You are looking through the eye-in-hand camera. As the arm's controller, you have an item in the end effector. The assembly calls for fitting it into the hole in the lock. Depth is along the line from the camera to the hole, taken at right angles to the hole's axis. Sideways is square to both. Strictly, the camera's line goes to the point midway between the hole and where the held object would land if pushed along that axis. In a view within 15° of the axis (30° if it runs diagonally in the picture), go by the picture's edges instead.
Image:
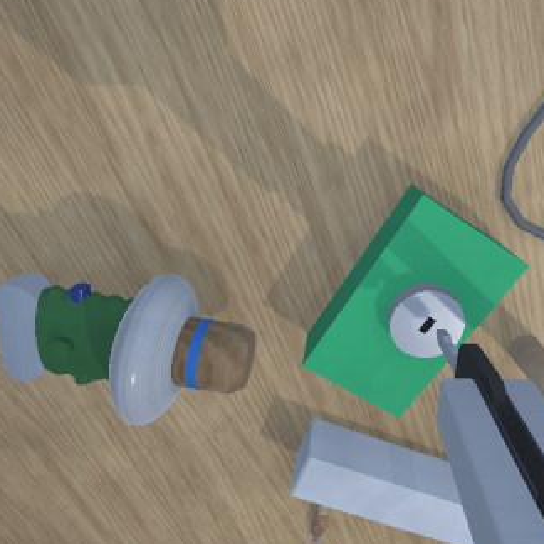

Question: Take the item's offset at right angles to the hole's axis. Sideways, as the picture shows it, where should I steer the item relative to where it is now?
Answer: Further left
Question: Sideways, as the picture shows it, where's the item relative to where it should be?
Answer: Too far right
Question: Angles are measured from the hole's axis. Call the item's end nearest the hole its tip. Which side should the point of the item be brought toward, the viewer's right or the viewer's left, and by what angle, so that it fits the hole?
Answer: The viewer's right, 3°
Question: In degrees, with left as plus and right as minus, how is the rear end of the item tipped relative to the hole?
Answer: -3°
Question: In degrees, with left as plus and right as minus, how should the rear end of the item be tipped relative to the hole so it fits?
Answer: +3°
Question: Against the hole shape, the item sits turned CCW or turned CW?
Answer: CCW
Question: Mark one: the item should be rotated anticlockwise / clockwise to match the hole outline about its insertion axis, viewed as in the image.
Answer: clockwise
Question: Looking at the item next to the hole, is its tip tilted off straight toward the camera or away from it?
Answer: Its tip is tilted off toward the camera.
